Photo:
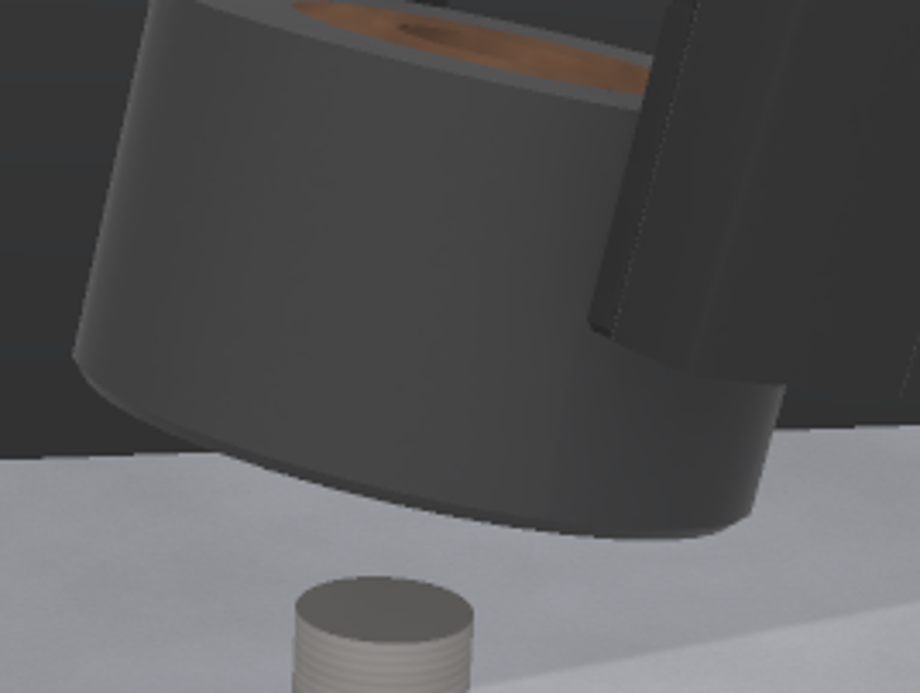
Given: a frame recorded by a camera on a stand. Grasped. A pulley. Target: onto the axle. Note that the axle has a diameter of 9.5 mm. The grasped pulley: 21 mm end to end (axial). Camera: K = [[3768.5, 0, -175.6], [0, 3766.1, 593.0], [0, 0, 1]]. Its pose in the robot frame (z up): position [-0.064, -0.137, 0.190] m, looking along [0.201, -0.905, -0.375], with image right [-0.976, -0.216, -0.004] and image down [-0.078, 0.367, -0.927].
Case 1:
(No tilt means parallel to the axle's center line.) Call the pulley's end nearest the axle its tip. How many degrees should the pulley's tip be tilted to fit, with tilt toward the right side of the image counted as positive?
10°
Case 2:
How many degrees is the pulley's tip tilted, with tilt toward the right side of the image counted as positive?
-10°
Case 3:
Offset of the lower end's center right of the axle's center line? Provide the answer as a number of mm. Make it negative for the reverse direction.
0.6
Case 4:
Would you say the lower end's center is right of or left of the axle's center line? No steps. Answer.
Right
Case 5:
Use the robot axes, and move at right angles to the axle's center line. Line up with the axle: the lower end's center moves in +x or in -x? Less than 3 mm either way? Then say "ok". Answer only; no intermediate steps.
ok
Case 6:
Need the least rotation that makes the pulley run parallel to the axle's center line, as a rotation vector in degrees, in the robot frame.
[-9, 10, 0]
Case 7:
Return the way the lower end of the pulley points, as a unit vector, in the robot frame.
[0.17, 0.15, -0.97]
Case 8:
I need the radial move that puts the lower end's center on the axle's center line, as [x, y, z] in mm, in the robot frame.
[0.6, 0.0, 0.0]
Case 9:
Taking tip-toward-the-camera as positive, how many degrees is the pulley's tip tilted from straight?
8 degrees
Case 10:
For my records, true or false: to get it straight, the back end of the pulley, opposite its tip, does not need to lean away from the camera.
True
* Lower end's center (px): (406, 438)
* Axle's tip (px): (384, 609)
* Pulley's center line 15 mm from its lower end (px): (474, 160)
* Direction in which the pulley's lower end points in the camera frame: [-0.19, 0.95, 0.26]
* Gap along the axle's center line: 9.8 mm
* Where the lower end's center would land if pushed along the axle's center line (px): (396, 610)
